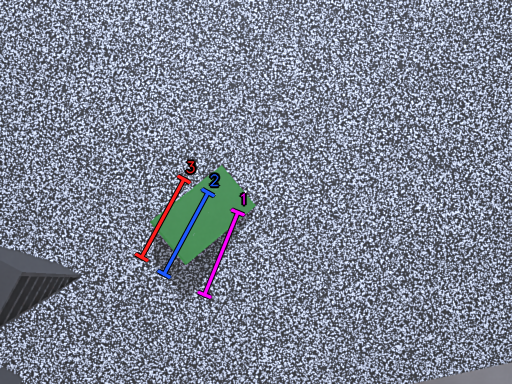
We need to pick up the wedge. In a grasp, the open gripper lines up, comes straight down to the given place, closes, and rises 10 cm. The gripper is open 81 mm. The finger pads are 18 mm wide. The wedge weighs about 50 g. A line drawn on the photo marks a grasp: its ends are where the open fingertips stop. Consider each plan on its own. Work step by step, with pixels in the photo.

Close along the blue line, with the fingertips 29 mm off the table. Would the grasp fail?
Open fingertips: [164, 274] and [208, 192]
Way in: clear.
Between the pads: nothing. They close 5 mm short of it.
Answer: Yes

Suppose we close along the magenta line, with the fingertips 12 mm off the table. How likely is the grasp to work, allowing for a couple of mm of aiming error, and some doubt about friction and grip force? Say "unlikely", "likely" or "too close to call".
Open fingertips: [204, 294] and [237, 212]
Way in: clear.
The fingers overlap it by 3 mm from their tips.
They meet a corner or a slope.
That's too steep for friction to hold.
Answer: unlikely
